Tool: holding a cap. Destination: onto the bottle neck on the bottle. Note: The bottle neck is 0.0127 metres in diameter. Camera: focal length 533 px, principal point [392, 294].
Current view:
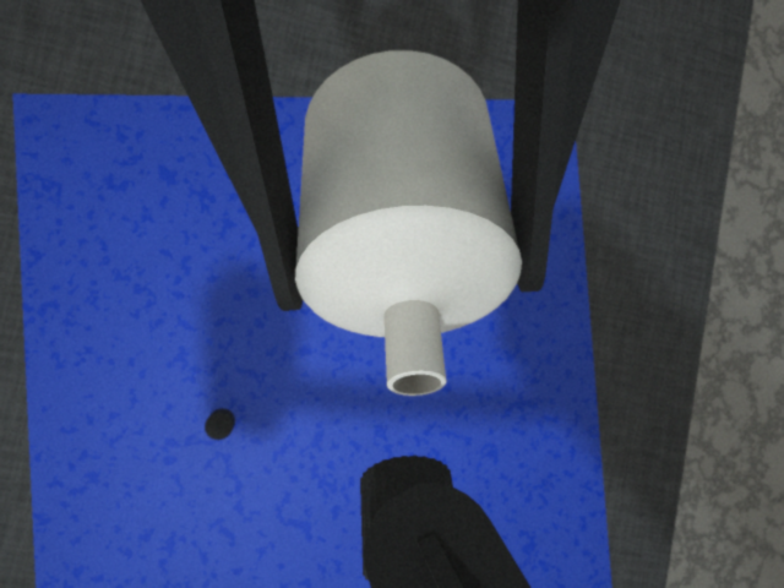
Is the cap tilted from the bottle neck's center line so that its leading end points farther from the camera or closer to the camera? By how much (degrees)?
13° farther
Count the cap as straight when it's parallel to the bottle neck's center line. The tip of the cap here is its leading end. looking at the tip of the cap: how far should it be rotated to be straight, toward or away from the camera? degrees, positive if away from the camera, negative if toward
-13°
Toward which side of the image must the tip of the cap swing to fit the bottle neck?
Right
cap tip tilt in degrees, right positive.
-2
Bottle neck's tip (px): [416, 384]
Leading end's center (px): [405, 478]
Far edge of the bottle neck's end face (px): [417, 395]
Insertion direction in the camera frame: [-0.05, -0.84, 0.54]
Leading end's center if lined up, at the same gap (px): [424, 476]
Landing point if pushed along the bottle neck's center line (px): [400, 388]
